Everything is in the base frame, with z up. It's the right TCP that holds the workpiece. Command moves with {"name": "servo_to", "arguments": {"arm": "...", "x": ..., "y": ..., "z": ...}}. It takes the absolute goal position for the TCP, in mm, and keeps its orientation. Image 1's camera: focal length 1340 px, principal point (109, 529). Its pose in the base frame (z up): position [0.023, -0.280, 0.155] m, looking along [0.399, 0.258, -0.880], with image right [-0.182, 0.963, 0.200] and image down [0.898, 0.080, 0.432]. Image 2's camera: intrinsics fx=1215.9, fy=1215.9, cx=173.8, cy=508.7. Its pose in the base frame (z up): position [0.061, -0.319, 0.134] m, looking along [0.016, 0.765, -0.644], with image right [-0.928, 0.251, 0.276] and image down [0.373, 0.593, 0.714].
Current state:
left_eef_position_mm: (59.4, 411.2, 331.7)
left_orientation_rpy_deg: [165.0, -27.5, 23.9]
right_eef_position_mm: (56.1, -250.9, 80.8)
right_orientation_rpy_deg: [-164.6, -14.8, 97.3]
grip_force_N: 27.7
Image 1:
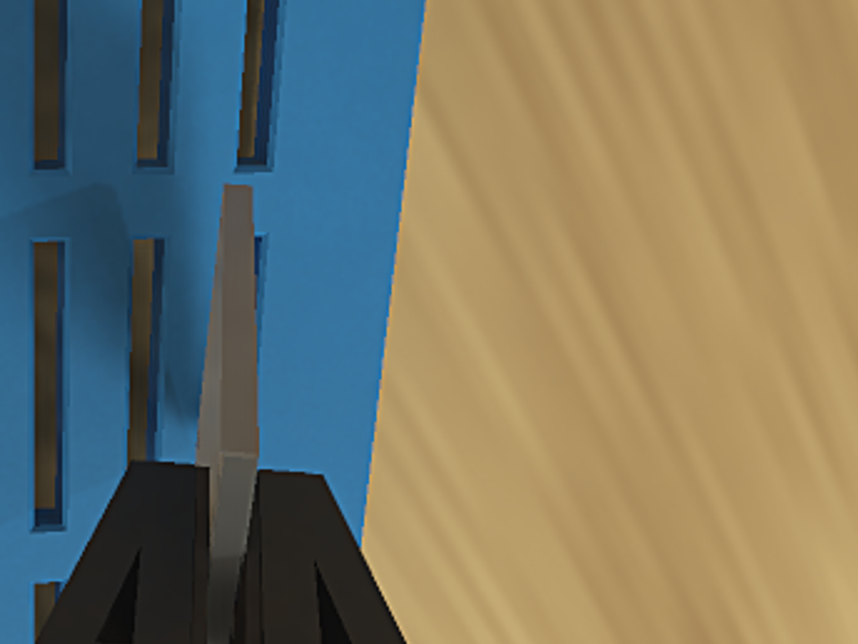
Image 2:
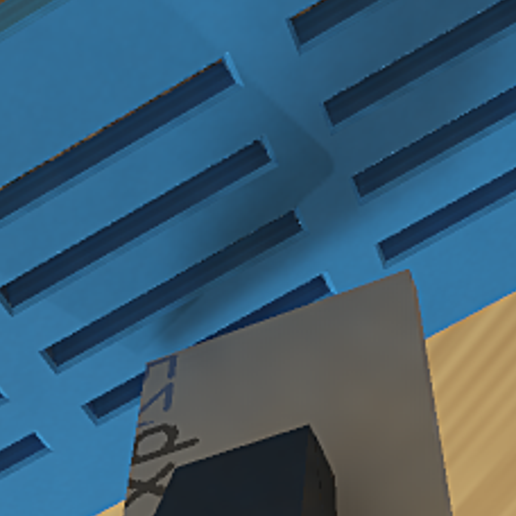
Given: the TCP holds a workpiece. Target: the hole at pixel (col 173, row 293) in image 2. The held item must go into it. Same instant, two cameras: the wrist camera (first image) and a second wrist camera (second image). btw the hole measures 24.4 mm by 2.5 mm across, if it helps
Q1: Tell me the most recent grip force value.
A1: 27.7 N

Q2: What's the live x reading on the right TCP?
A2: 56.1

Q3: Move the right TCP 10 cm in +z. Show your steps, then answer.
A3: Now at (56.1, -250.9, 80.8)
Move by (0.0, 0.0, 100.0)
x: 56.1 + 0.0 = 56.1
y: -250.9 + 0.0 = -250.9
z: 80.8 + 100.0 = 180.8
Answer: {"name": "servo_to", "arguments": {"arm": "right", "x": 56.1, "y": -250.9, "z": 180.8}}
